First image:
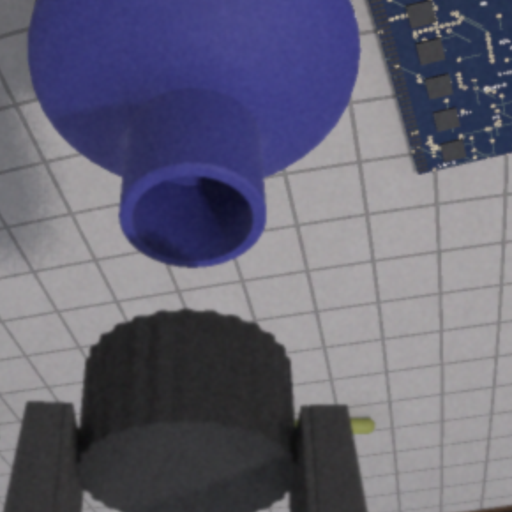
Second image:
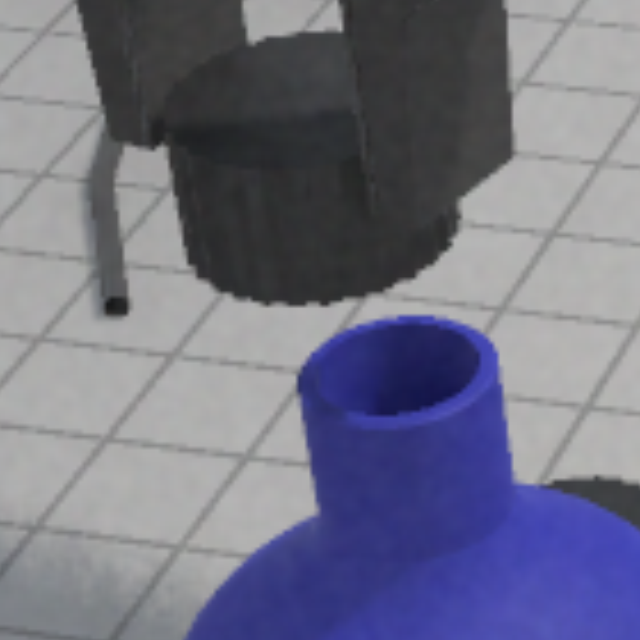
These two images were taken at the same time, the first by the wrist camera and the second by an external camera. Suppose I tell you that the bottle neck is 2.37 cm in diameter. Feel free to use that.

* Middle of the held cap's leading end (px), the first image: (188, 373)
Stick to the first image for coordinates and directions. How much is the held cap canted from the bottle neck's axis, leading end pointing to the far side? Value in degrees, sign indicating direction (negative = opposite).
0
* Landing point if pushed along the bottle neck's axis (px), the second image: (350, 403)
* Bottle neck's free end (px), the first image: (192, 220)
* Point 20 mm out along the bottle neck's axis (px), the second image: (376, 226)
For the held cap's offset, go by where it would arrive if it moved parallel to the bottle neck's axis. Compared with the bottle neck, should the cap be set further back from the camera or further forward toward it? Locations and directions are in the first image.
Further forward
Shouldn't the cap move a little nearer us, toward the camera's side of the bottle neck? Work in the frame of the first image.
Yes
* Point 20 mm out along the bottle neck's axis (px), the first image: (192, 319)
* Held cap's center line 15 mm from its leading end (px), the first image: (187, 461)
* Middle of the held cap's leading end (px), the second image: (323, 232)
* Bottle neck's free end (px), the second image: (397, 368)
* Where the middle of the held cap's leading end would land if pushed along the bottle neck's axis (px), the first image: (189, 255)
